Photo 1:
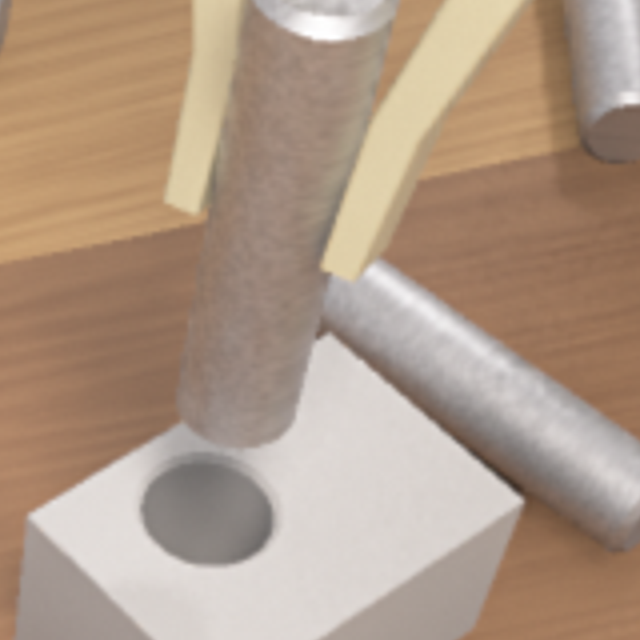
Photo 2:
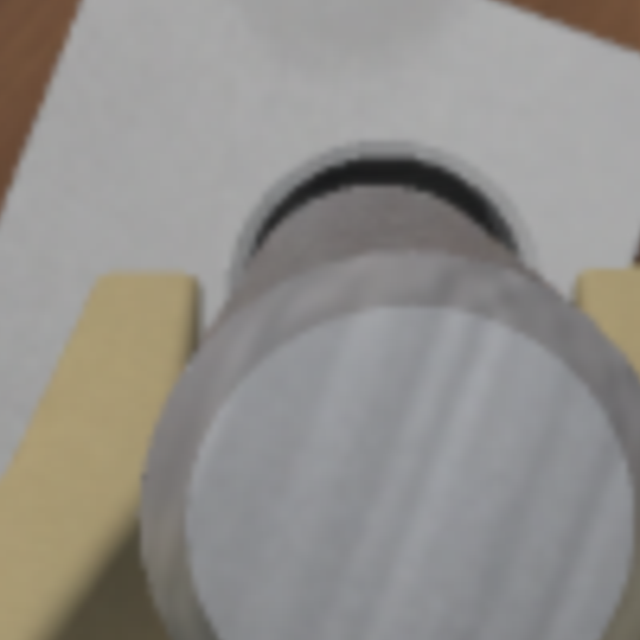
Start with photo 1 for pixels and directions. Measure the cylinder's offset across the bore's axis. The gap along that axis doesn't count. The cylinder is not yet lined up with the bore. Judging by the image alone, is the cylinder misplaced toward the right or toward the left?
Toward the right
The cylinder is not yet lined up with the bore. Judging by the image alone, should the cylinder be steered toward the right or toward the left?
Toward the left
